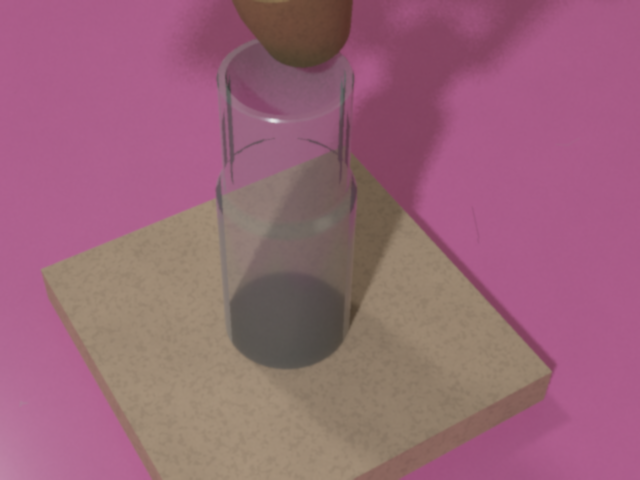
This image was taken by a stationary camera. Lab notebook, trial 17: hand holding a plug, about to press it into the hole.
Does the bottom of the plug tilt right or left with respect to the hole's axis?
Right

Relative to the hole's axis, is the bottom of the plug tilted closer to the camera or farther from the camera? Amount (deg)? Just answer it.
Farther, 19 deg

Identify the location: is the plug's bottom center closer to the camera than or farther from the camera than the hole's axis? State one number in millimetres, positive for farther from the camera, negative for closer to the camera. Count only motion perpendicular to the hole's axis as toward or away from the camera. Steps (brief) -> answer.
Bottom at (306, 29), hole at (285, 75)
Gap along the axis ≈ 3.8 mm
Pushed straight in, it lands at (306, 43)
Its miss has a component of 32.5 px farther from the camera
Scale that way ≈ 2.87 px/mm
Offset = 32.5 / 2.87 = 11.3 mm
Answer: 11.3

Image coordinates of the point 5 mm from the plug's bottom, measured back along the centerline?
(302, 15)

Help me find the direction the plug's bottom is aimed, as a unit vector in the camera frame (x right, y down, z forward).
[0.17, 0.39, 0.90]

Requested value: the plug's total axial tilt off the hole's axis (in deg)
22 deg
